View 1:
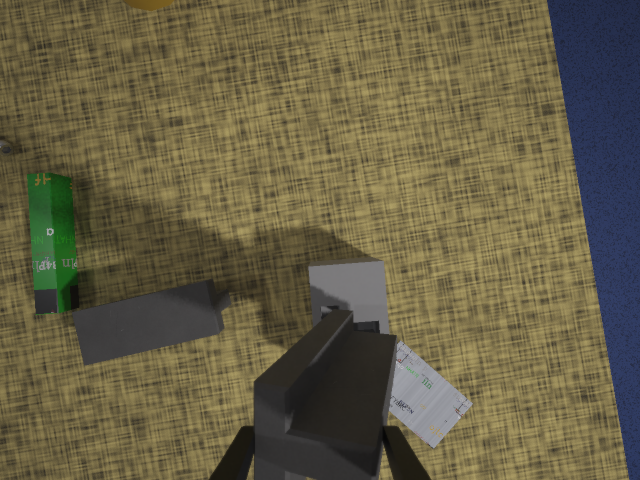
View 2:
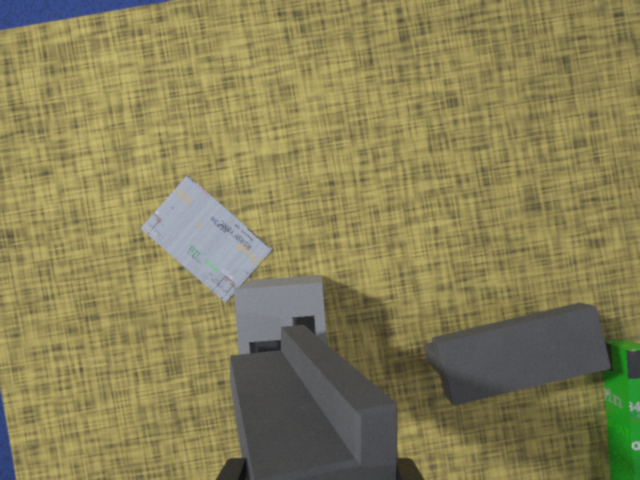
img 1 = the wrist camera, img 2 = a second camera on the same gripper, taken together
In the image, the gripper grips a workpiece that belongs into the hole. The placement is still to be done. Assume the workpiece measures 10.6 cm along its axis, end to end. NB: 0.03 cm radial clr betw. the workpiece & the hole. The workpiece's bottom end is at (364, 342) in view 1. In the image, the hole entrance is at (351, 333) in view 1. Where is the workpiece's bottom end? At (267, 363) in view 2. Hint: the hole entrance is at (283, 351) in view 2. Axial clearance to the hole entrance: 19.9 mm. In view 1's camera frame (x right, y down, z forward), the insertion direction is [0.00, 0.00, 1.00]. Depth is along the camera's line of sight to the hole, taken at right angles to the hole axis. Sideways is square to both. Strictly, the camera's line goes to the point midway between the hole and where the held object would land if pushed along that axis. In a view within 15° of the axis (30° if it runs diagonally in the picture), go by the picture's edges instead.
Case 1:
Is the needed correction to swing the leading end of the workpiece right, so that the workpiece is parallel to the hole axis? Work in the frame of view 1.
No
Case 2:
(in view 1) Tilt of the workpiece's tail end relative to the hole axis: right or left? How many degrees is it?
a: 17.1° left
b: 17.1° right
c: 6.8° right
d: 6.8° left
a
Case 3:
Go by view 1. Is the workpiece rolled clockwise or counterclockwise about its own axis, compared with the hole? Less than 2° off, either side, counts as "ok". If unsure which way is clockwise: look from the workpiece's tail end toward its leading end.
Clockwise
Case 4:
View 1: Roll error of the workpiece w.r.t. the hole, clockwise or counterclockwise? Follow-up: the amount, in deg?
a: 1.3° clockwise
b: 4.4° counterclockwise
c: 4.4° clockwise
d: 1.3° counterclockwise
c
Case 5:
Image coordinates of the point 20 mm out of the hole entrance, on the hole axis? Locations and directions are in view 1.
(354, 342)
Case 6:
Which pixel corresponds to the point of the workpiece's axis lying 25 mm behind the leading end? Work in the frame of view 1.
(357, 357)
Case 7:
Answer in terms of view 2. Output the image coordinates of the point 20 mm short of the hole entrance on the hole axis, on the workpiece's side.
(279, 363)
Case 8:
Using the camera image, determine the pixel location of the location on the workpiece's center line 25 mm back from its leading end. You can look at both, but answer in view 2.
(276, 380)
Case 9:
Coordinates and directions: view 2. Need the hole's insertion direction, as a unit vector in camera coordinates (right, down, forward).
[0.00, 0.00, 1.00]
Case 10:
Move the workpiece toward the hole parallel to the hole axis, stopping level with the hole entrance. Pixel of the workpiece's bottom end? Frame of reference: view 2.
(272, 352)
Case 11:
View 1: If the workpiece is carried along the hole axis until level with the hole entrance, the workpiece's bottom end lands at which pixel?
(360, 332)
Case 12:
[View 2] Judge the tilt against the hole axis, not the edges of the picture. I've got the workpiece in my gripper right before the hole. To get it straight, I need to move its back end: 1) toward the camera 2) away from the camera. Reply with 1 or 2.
2
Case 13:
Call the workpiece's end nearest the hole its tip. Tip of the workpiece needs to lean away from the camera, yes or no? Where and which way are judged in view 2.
No
